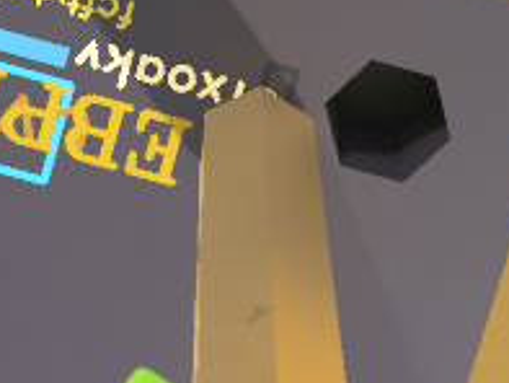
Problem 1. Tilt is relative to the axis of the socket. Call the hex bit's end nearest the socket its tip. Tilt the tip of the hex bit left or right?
Right
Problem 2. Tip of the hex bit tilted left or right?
Left
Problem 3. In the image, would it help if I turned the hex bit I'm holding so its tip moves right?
Yes
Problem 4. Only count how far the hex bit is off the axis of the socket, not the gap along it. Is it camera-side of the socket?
No.
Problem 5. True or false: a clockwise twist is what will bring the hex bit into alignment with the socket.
False
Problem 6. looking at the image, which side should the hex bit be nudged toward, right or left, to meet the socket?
right
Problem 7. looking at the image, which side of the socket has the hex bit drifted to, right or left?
left
